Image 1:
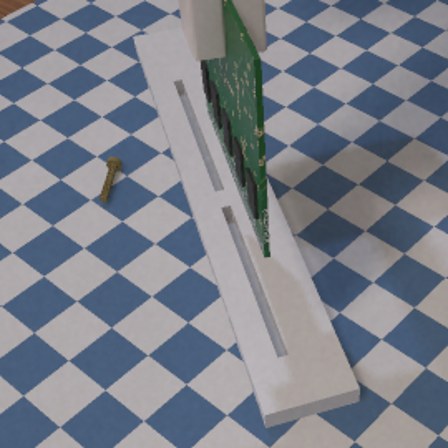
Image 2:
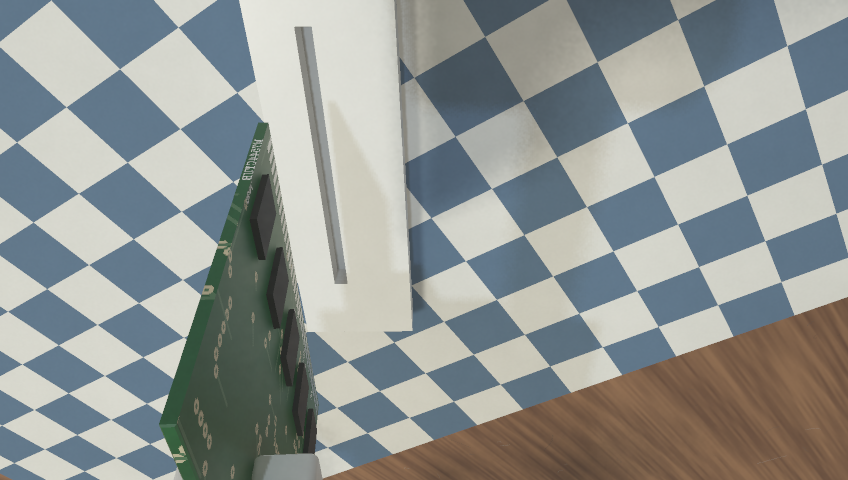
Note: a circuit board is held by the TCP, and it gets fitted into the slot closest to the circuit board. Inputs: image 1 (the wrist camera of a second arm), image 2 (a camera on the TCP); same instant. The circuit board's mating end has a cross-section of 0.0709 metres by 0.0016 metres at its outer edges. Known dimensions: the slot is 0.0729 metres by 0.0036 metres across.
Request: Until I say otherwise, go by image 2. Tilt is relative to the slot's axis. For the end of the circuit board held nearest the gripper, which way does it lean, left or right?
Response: right

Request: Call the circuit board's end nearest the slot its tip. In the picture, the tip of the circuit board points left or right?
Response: left

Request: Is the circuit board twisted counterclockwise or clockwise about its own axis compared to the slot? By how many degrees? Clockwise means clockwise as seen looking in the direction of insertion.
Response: Clockwise, 0.8°

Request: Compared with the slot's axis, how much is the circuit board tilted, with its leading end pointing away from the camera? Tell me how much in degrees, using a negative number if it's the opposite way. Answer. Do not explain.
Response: +2.6

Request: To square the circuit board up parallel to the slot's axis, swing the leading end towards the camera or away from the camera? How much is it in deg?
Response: Towards, 2.6°

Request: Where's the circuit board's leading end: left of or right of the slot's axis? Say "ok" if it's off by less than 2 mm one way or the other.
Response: ok

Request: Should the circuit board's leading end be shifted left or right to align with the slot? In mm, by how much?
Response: Right, 1.1 mm

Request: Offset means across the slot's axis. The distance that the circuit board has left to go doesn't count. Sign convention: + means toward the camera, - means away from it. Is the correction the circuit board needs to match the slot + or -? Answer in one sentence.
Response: The correction is -.

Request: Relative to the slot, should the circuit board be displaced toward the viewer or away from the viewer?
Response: Away from the viewer
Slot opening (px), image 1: (252, 275)
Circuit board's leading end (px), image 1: (236, 178)
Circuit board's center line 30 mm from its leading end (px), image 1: (228, 84)
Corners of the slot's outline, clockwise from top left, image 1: (221, 207), (230, 205), (288, 354), (277, 357)
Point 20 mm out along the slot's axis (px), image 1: (246, 232)
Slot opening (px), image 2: (324, 174)
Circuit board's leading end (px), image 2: (293, 287)
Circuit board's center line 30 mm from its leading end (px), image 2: (271, 420)
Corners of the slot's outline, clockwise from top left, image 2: (294, 26), (311, 26), (347, 283), (334, 283)
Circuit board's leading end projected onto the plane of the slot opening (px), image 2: (321, 168)
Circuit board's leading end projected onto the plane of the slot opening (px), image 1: (249, 272)
